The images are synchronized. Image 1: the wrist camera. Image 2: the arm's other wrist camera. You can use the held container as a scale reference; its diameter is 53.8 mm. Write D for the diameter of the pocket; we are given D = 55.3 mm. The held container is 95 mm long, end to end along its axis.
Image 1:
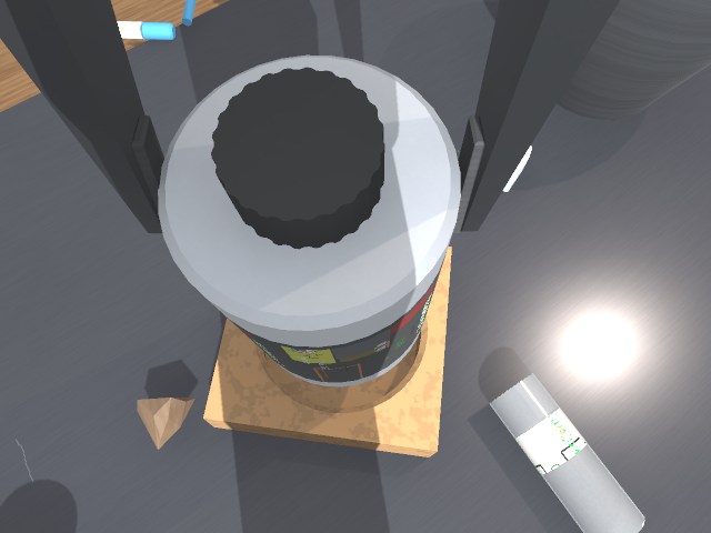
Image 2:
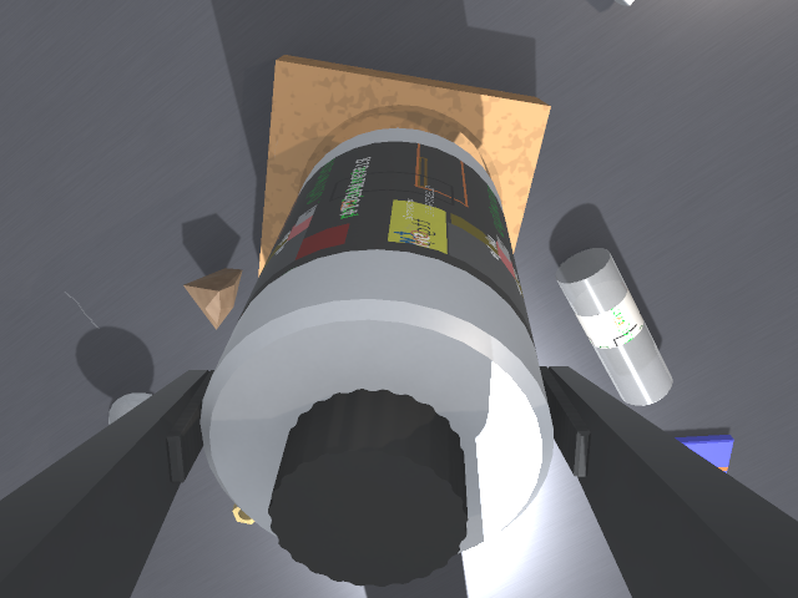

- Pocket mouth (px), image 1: (341, 325)
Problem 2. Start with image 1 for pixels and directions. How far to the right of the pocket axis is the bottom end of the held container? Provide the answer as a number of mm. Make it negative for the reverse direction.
-1
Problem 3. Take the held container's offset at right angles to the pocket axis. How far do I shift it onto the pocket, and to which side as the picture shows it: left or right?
1 mm to the right
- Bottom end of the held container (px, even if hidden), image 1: (338, 299)
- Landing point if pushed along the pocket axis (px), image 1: (338, 320)
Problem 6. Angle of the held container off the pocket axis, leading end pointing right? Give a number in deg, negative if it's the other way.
+4
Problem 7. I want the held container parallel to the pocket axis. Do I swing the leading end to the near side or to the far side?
Near side
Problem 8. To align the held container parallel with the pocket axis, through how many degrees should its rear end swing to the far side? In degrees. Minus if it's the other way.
+6
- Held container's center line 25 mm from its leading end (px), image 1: (332, 275)
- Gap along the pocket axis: 20 mm
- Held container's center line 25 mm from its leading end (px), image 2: (394, 274)
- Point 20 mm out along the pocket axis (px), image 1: (341, 304)
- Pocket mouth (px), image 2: (400, 210)
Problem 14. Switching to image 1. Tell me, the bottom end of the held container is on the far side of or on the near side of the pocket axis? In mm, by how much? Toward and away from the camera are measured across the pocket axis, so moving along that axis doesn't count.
1 mm to the far side
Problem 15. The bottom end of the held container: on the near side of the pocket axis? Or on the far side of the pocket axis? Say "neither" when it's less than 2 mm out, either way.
neither
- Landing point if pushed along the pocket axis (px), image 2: (397, 205)
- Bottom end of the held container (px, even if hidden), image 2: (399, 228)
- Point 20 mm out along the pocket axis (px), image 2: (402, 233)
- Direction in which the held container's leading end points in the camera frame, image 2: [0.05, -0.51, 0.86]
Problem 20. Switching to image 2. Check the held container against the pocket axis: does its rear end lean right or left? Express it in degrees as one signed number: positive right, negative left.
-5
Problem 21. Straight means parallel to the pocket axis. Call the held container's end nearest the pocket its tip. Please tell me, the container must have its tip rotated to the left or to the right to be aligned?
To the left.
